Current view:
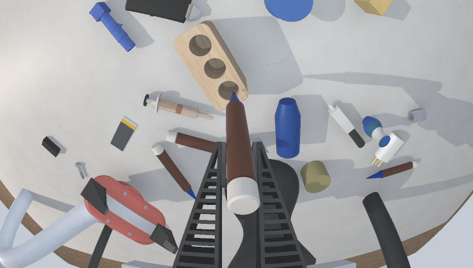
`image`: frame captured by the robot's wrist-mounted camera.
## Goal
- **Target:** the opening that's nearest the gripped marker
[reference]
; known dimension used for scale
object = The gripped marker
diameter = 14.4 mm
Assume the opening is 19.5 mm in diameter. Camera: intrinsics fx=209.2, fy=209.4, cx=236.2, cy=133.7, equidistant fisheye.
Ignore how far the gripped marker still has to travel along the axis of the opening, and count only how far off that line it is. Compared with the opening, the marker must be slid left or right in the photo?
Left
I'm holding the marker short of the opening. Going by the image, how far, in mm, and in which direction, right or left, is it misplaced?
4.6 mm, right
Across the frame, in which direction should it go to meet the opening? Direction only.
left
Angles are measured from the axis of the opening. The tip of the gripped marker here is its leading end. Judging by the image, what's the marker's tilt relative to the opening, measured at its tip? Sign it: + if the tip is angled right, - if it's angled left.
-2°
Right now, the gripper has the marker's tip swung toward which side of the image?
Left
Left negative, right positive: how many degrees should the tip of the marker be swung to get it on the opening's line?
2°
